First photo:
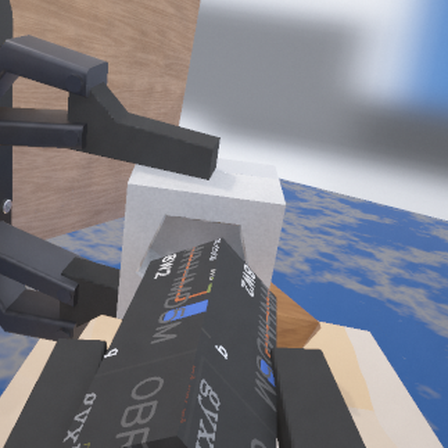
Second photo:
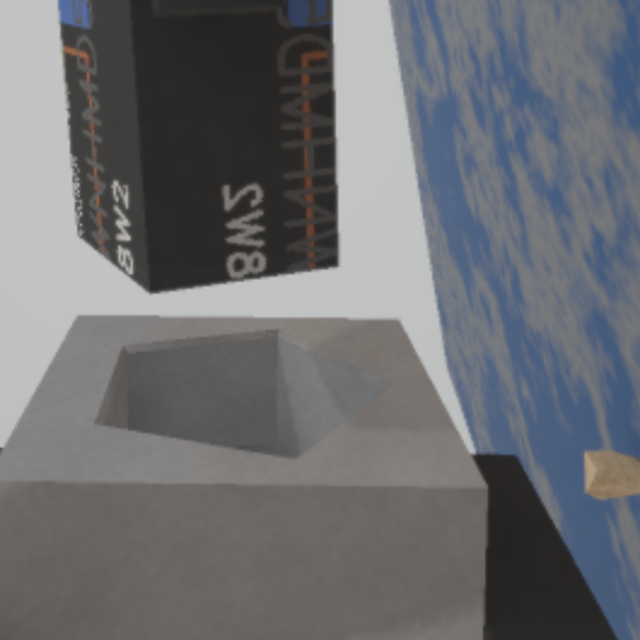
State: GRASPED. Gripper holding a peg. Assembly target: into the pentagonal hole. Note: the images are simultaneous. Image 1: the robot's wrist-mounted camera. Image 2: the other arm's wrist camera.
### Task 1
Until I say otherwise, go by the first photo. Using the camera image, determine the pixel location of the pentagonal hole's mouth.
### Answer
(196, 264)
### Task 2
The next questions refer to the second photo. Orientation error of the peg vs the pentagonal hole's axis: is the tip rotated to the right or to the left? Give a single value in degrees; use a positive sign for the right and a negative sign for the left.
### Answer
3
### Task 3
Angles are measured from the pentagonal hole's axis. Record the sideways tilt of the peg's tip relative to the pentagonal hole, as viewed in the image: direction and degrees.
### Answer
Right, 3°
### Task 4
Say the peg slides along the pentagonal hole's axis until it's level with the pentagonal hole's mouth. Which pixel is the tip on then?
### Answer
(217, 369)
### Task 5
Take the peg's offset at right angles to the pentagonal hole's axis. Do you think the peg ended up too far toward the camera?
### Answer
No
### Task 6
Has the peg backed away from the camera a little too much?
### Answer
Yes
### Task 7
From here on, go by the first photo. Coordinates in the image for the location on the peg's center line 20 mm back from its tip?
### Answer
(193, 359)
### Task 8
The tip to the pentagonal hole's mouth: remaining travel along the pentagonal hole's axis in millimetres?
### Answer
14.6 mm
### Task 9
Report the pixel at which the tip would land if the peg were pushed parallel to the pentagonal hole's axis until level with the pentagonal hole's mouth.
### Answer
(209, 259)
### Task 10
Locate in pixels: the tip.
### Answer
(208, 297)
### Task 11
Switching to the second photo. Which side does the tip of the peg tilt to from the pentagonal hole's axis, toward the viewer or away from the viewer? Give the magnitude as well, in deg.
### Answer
7° away
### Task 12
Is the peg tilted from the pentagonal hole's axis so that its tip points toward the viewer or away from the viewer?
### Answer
Away
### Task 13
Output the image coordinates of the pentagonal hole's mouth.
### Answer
(237, 382)
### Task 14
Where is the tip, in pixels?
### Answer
(219, 233)
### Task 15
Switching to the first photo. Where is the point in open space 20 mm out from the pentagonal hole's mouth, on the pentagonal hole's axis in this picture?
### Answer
(192, 319)
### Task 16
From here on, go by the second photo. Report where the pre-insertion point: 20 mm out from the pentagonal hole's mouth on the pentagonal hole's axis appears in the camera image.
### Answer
(239, 188)
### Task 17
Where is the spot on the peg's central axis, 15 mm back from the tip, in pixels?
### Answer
(211, 93)
